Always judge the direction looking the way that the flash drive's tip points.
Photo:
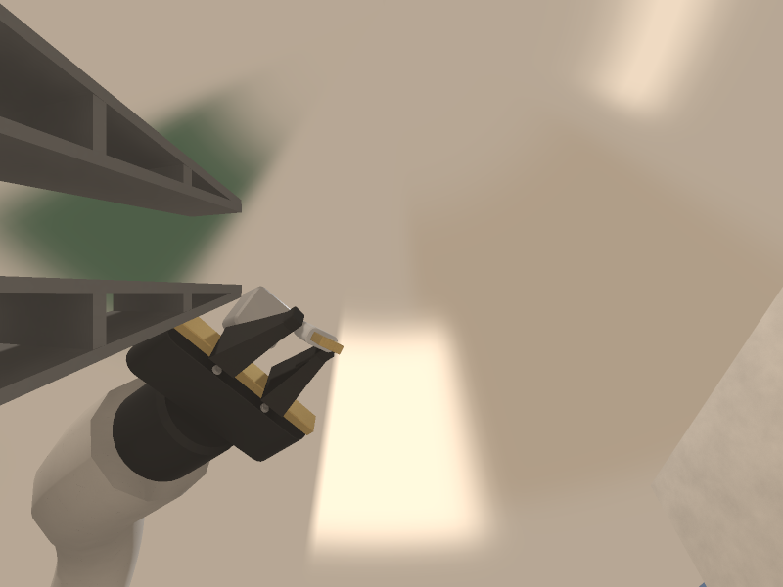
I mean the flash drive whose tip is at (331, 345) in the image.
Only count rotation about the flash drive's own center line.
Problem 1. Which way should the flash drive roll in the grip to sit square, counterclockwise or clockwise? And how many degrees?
Counterclockwise, 17°
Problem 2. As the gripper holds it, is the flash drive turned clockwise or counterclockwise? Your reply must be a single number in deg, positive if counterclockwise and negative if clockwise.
-17
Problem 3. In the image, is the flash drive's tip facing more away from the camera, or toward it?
Toward
